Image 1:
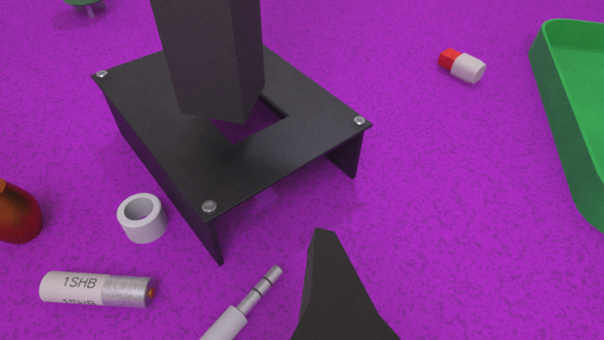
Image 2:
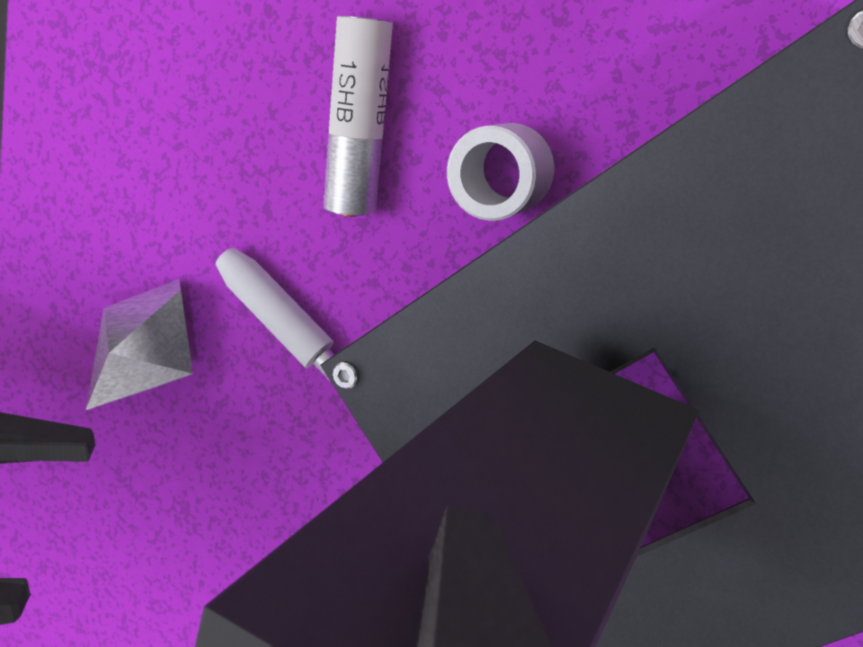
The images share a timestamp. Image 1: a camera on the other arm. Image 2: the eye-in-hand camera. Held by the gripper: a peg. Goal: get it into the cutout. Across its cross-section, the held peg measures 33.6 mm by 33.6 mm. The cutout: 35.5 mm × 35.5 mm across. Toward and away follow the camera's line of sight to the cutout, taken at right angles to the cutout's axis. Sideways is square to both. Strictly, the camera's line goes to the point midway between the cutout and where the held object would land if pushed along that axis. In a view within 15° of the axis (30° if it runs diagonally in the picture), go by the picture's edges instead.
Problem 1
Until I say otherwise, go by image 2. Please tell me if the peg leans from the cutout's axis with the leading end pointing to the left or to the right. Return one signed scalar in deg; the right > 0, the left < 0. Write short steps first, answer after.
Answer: Leading end at [586, 448]
30 mm back along its center line: [540, 511]
If it were straight, that would be at [542, 512]
The difference has a component of 2.5 px to the left
At about 6.07 px/mm, that's 2.5 / 6.07 = 0.4 mm
Its back end leans asin(0.4 / 30) = 1° that way, so its leading end points to the right
=> +1
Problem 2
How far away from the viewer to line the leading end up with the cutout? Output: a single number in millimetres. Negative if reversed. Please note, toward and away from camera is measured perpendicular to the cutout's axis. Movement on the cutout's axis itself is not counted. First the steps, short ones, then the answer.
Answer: Image 2: leading end at [586, 448], cutout at [627, 464]
Image 1: leading end at [224, 97], cutout at [242, 111]
Let g be the gap along the axis, d the offset away from image 2's camera, and s the offset to the right in image 2
s ≈ -8.5 mm
In image 2 it looks 1.2 mm out along the axis: 0.42 g + 0.91 d + 0.05 s = 1.2
In image 1 it looks 8.0 mm out along the axis: 0.77 g - 0.34 d + 0.54 s = 8.0
Solving: g = 14.2 mm, d = -4.8 mm
=> +4.8
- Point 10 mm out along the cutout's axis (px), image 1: [241, 97]
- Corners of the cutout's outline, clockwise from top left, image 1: [198, 108], [251, 85], [287, 115], [233, 142]
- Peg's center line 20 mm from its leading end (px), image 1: [219, 64]
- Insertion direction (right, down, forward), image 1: [-0.02, 0.67, 0.74]
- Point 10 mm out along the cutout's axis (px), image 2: [616, 482]
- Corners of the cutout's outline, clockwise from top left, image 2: [514, 430], [652, 353], [749, 501], [603, 566]
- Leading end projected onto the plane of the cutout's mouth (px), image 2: [602, 425]
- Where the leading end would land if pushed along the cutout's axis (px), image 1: [227, 118]
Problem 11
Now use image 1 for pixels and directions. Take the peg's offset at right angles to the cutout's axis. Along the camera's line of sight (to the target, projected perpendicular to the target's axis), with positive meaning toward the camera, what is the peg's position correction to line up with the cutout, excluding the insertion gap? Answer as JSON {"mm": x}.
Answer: {"mm": -4.5}
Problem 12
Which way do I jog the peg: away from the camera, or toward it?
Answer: away
